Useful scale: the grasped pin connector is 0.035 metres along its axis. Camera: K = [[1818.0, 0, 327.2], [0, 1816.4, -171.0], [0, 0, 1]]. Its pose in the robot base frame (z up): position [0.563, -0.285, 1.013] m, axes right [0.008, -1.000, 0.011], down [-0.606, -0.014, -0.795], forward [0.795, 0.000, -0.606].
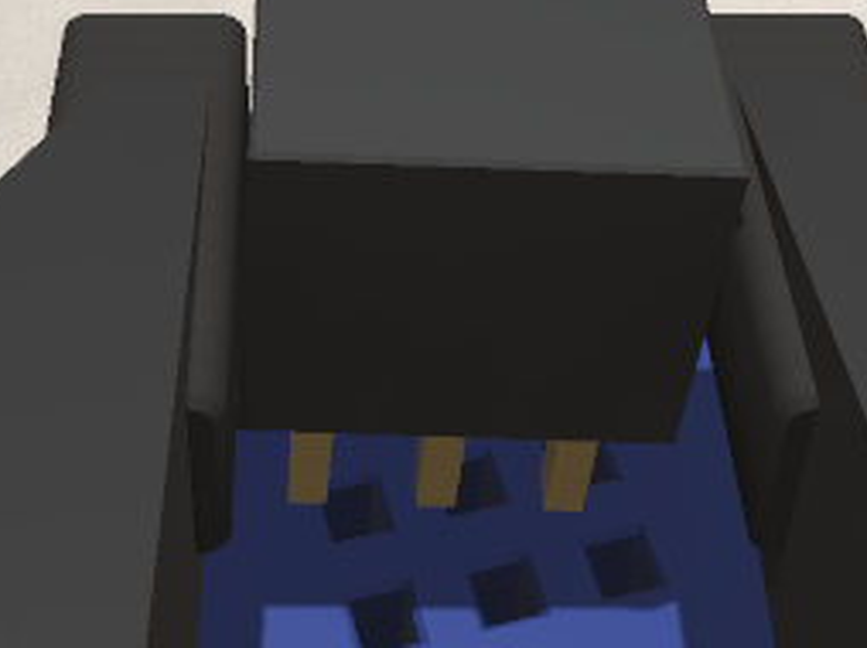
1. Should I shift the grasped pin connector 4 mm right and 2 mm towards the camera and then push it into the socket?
Not yet. Swing the grasped pin connector's top 2° left, pivoting on its tip. Turn it 14° counterclockwise, as seen from its top. Then make that move, and push it straight in.

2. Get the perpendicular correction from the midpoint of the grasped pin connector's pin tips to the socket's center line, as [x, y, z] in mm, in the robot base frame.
[-2.5, -3.8, 0.0]

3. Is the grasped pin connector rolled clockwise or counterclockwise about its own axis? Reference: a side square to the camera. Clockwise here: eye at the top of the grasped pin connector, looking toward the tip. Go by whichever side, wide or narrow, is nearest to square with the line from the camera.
Counterclockwise

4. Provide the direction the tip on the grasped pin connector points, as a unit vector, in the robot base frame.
[-0.01, 0.04, -1.00]

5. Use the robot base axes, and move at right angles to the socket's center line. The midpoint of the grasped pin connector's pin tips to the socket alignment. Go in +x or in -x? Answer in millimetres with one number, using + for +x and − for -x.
-2

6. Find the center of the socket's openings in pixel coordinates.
(485, 534)

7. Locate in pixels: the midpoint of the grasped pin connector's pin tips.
(431, 434)

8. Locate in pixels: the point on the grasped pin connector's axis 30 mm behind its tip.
(479, 106)

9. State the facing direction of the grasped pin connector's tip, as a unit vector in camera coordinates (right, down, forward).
[-0.05, 0.80, 0.60]

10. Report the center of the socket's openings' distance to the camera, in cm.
12.9 cm

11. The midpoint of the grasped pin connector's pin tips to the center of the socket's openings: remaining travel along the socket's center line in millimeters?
7 mm

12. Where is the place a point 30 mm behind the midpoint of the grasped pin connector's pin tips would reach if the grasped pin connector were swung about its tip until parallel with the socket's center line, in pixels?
(456, 108)
